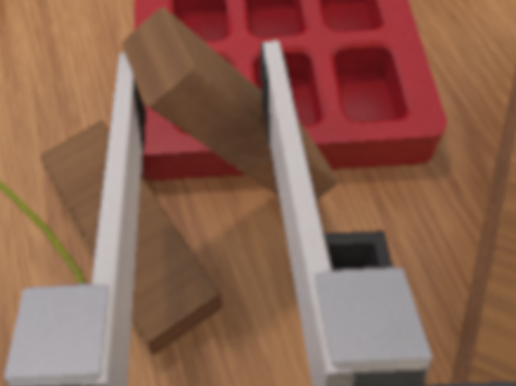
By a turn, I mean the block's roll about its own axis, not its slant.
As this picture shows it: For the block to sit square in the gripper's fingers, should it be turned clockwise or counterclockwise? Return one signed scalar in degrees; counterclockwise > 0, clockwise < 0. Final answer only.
-20.4

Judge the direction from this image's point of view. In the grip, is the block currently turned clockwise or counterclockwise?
counterclockwise

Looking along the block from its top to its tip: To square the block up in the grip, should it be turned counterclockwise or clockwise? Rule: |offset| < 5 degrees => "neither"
clockwise
